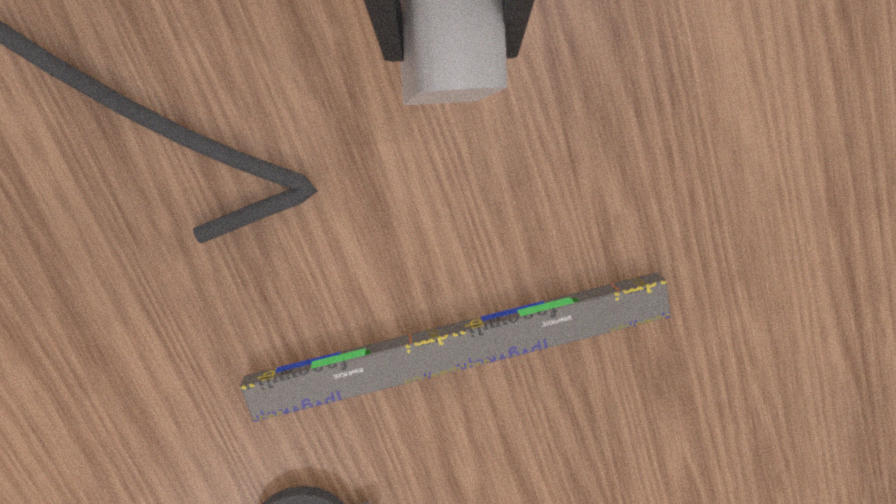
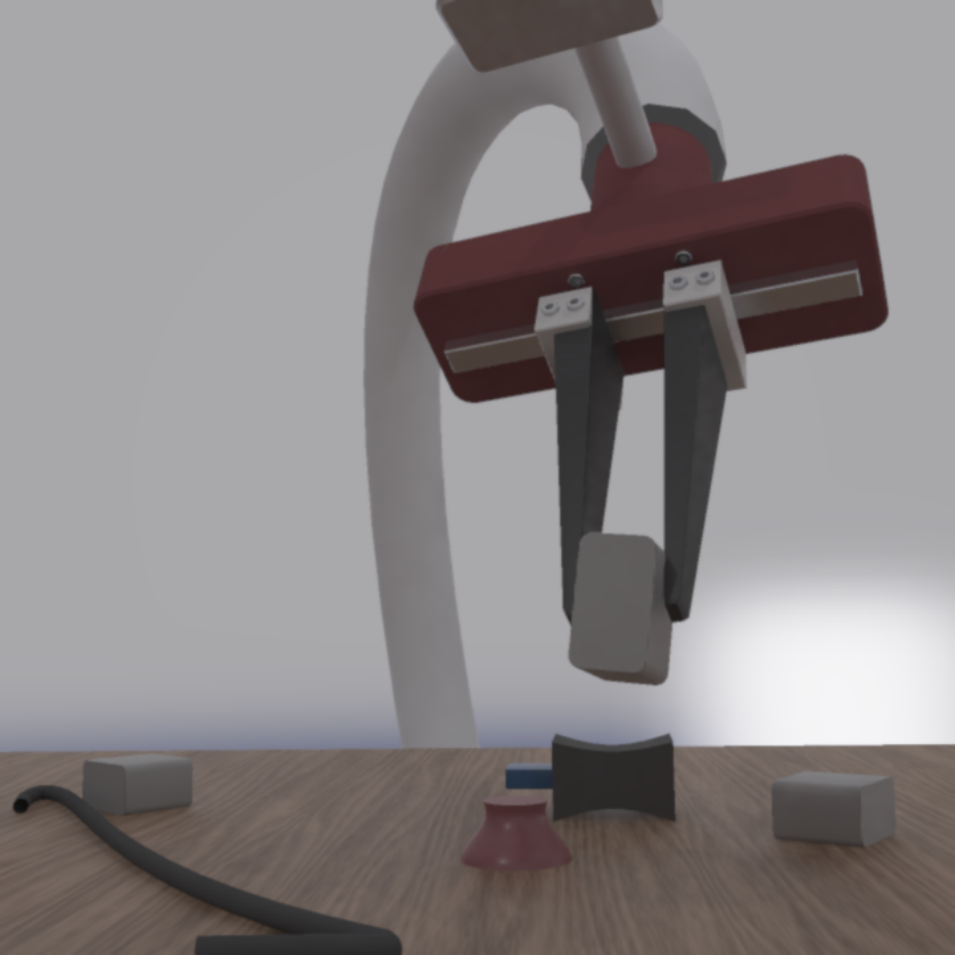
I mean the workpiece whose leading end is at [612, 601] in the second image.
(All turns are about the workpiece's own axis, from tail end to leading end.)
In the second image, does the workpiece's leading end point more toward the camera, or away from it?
Toward
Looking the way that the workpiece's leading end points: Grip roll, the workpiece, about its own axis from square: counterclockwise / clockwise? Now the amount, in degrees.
Counterclockwise, 10.6°
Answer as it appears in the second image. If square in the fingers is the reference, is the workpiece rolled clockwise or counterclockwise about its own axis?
Clockwise
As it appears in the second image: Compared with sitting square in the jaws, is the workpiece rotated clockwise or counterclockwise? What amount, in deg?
Clockwise, 10.6°
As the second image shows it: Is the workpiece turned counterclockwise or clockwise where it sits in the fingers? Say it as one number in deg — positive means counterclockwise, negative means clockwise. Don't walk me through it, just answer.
-10.6
